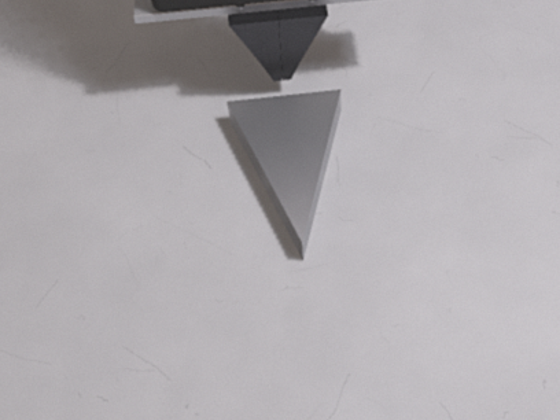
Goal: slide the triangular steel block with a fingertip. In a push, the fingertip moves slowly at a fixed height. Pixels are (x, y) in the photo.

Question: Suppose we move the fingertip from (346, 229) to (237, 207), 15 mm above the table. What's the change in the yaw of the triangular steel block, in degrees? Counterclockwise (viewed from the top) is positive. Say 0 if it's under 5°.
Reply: -44

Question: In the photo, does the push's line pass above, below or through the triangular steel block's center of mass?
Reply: Below it

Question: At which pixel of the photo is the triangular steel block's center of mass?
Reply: (290, 151)

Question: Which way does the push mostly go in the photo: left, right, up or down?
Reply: left
